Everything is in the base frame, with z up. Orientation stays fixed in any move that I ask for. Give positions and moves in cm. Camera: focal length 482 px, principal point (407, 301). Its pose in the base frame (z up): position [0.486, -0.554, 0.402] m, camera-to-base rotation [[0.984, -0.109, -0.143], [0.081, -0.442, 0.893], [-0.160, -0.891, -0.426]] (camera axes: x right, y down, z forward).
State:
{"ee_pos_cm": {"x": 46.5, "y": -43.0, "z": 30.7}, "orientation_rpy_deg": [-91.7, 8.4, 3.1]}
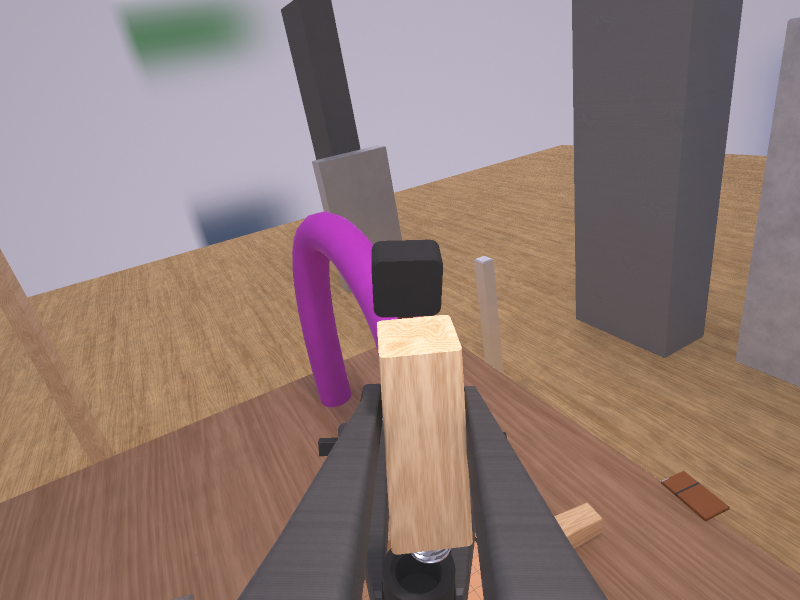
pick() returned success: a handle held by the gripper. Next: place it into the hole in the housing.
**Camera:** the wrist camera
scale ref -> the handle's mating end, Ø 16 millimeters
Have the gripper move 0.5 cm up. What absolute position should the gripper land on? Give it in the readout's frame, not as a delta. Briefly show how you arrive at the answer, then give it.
Now at {"x": 46.5, "y": -43.0, "z": 30.7}
Move by {"x": 0.0, "y": 0.0, "z": 0.5}
x: 46.5 + 0.0 = 46.5
y: -43.0 + 0.0 = -43.0
z: 30.7 + 0.5 = 31.2
So: {"x": 46.5, "y": -43.0, "z": 31.2}
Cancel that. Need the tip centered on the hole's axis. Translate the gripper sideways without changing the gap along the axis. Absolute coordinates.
{"x": 46.1, "y": -43.4, "z": 30.8}
